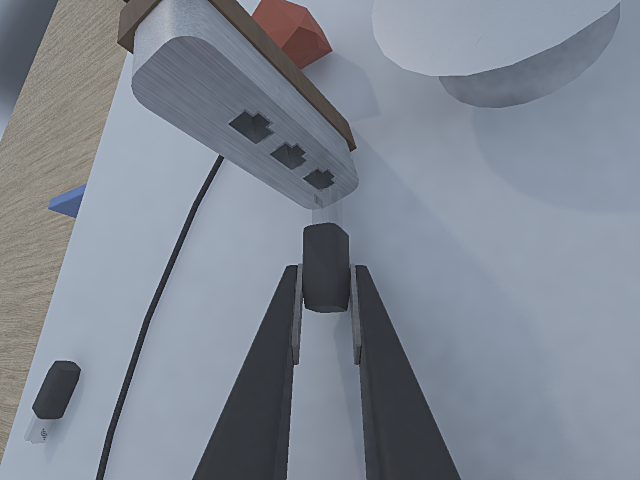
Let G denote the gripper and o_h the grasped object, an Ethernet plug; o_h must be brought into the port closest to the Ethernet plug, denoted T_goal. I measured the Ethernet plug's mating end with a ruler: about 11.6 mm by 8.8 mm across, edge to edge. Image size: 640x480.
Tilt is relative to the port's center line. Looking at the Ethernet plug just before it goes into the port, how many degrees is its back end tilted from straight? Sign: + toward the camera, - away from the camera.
-9°
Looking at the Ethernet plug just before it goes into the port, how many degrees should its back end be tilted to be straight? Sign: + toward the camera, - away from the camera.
+9°
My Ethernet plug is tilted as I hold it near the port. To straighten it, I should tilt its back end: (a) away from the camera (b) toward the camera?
b
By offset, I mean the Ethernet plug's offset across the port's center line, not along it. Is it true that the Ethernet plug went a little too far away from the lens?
Yes
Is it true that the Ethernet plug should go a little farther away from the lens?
No
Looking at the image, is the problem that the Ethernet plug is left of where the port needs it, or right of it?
It's right of it.
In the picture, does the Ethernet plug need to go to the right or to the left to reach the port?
It needs to go to the left.
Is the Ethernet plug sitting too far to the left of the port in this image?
No
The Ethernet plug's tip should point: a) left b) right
a
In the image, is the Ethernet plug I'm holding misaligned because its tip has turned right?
Yes
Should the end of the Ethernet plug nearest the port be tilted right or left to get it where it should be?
left
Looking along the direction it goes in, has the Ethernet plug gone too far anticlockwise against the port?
No
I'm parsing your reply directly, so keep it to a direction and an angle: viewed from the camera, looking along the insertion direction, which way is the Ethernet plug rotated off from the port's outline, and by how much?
clockwise 10°
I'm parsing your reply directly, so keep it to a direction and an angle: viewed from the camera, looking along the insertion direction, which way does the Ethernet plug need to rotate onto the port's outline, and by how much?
counterclockwise 10°
